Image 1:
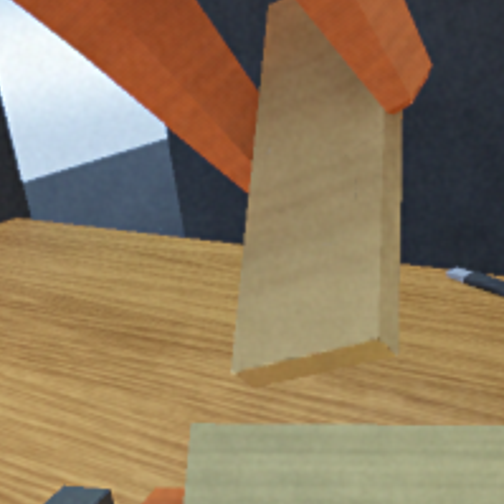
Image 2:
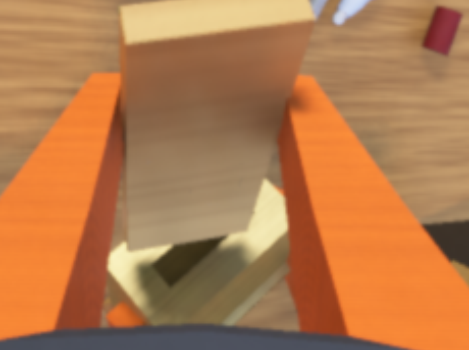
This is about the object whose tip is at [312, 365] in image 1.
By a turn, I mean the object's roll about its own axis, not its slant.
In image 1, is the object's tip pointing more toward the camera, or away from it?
toward
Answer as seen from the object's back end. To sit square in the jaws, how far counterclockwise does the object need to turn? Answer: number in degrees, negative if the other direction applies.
-12
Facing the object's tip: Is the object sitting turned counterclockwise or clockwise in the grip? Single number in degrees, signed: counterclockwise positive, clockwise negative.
-12
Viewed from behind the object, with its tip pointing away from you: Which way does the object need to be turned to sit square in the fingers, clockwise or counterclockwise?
clockwise
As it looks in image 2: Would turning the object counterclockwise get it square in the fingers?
no
